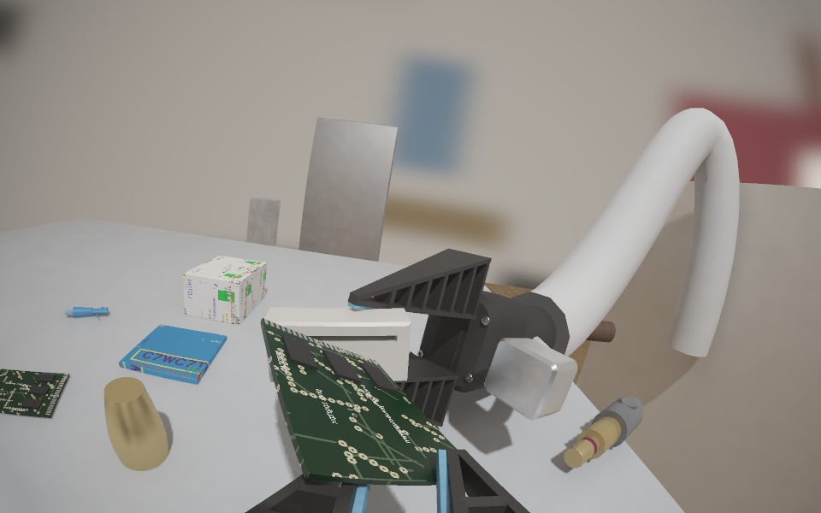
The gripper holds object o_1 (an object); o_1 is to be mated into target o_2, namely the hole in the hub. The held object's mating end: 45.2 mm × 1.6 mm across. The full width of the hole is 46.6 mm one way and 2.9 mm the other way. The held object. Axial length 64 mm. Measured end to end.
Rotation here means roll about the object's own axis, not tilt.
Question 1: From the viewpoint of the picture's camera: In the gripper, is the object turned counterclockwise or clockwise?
clockwise
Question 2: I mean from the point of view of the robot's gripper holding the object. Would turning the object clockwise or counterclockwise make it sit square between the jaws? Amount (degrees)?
counterclockwise, 29 degrees
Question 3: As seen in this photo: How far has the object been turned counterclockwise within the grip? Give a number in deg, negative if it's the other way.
-29
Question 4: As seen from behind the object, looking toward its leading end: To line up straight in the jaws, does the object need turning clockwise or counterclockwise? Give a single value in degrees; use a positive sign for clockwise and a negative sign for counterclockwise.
-29
